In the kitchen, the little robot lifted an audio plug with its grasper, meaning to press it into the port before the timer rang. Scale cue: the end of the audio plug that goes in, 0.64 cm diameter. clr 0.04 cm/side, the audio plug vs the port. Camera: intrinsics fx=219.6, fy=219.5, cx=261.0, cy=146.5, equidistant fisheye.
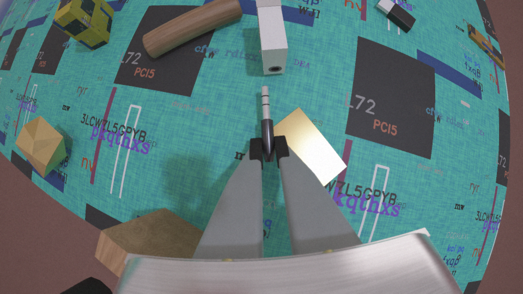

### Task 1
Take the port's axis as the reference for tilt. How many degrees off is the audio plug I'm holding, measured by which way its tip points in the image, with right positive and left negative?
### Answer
2°
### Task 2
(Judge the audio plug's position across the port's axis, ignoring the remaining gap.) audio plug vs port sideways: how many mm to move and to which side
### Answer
10.6 mm, right
